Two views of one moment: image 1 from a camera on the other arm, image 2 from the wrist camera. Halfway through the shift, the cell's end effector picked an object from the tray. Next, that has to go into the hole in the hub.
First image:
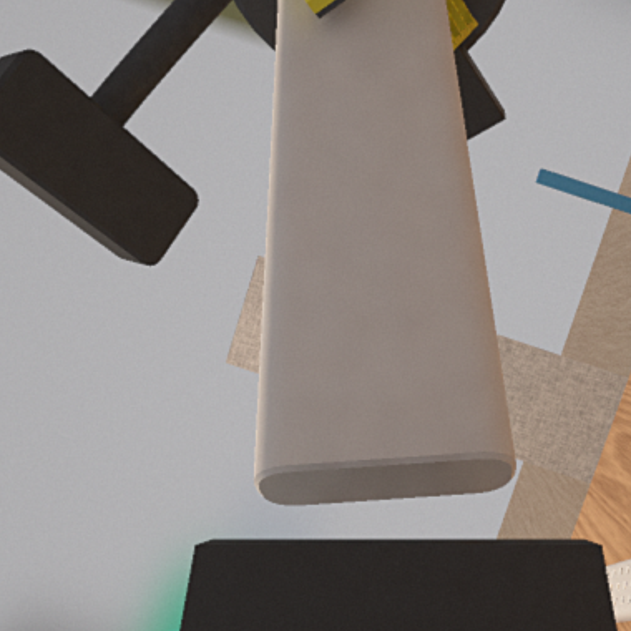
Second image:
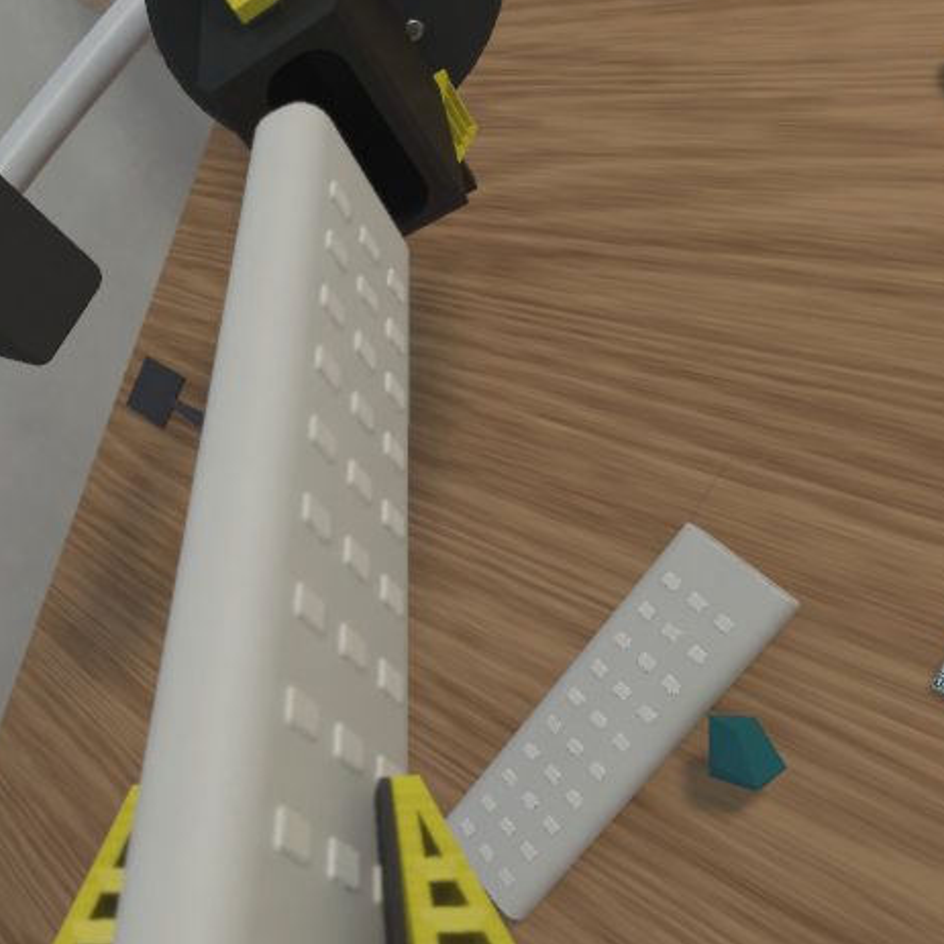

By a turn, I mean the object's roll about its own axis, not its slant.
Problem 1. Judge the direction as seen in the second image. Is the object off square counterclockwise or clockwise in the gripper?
counterclockwise
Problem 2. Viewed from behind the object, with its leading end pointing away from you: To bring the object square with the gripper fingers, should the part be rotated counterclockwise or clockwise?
clockwise
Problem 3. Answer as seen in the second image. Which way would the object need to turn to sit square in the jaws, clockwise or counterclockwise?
clockwise
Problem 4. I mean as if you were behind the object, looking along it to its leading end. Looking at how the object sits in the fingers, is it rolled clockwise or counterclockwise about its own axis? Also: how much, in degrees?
31.4° counterclockwise
